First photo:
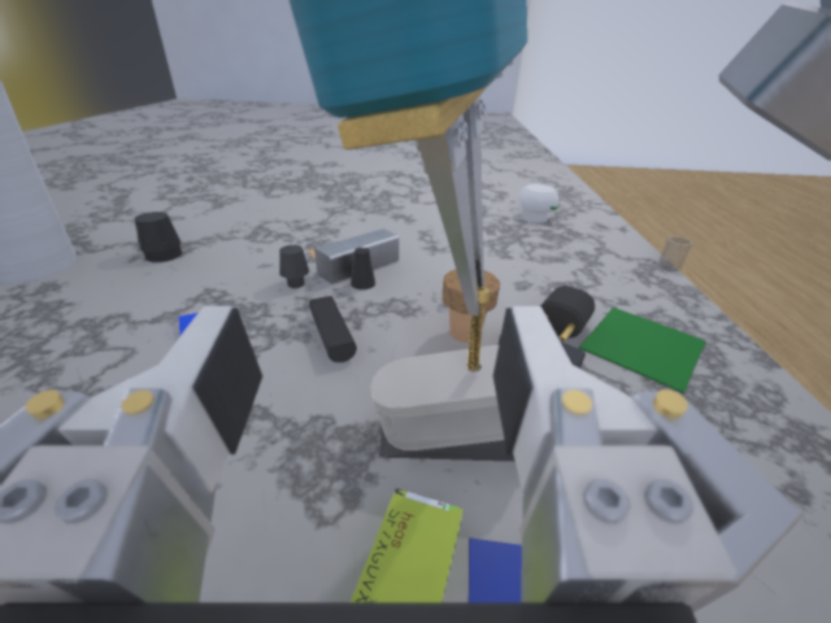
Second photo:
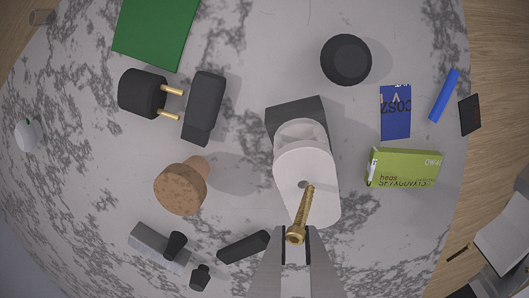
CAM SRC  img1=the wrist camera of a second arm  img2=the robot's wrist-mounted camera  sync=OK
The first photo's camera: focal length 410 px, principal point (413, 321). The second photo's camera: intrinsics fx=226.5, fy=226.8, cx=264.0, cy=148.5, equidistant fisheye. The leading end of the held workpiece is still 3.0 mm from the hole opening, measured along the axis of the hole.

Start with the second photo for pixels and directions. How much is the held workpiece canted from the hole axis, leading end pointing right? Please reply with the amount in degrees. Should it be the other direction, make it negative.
15
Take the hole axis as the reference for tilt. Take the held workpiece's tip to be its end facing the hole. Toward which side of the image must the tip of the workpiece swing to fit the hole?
Left
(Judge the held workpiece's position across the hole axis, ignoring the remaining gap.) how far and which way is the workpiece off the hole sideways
3.9 mm right
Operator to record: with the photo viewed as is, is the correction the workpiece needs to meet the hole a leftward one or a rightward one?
Leftward
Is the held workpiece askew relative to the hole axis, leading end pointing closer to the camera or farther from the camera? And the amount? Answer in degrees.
Farther, 10°
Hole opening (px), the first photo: (474, 367)
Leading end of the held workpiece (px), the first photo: (472, 368)
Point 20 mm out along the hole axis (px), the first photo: (469, 334)
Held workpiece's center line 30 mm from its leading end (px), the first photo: (477, 308)
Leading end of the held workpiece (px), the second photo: (310, 188)
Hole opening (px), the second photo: (303, 184)
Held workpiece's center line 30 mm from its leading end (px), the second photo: (298, 225)
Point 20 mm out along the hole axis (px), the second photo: (305, 211)
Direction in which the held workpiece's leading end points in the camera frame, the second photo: [0.34, -0.47, 0.81]
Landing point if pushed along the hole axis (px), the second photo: (310, 184)
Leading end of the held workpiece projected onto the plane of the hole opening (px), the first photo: (473, 372)
